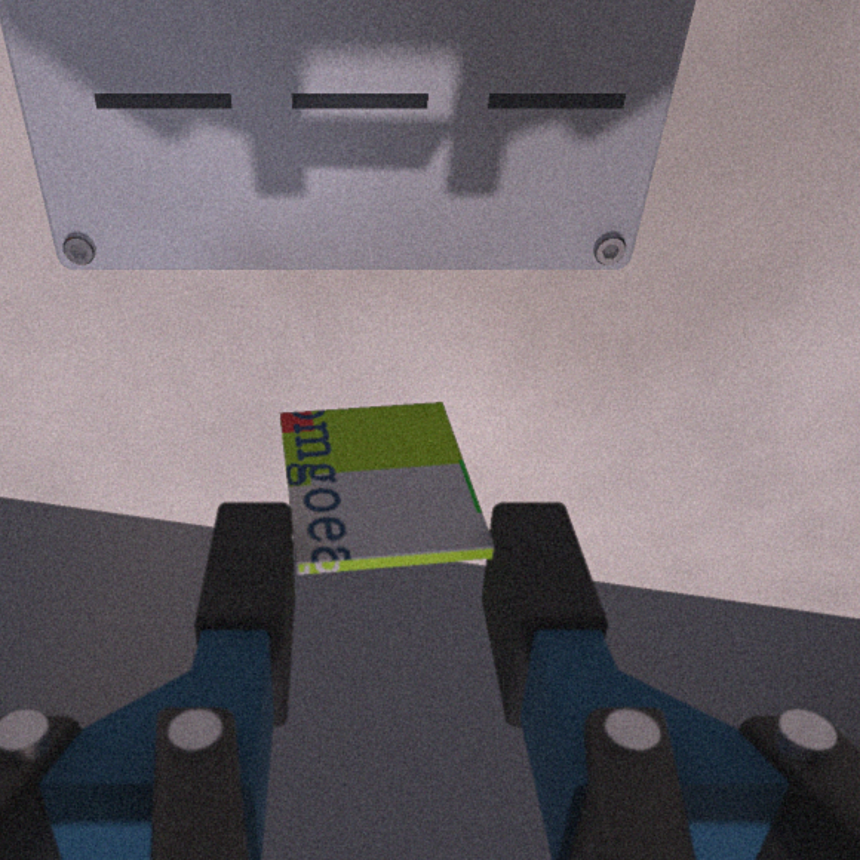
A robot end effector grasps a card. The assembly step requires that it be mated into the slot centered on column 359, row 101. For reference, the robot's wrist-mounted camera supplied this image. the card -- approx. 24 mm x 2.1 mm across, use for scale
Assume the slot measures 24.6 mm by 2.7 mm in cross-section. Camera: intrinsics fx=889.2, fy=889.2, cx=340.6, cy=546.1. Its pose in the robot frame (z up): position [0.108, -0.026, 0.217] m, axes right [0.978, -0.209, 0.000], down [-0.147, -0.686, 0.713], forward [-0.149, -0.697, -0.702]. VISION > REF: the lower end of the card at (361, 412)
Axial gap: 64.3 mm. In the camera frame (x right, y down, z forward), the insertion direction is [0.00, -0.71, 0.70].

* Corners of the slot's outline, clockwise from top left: (291, 93), (428, 93), (427, 109), (292, 109)
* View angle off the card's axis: 34.8°
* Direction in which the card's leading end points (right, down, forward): [-0.12, -0.67, 0.73]
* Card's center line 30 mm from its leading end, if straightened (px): (365, 560)
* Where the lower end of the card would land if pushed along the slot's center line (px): (356, 215)

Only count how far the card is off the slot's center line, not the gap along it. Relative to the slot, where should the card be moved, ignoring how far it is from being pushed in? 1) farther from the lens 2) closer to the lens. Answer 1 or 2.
2

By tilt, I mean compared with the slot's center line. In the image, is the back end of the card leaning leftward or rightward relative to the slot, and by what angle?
Rightward, 6.7°

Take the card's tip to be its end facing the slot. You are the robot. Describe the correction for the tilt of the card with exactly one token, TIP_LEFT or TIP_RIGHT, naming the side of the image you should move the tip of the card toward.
TIP_RIGHT

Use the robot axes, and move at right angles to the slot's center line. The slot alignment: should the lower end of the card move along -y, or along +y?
+y

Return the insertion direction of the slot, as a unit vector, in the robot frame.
[0.00, 0.00, -1.00]

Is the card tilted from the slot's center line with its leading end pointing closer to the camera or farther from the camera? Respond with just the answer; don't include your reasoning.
Farther

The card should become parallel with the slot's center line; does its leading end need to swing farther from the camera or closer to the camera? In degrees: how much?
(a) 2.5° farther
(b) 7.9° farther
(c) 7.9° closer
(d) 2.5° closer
d

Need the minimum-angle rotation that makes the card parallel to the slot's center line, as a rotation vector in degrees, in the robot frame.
[1, -7, 0]
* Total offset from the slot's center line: 21 mm
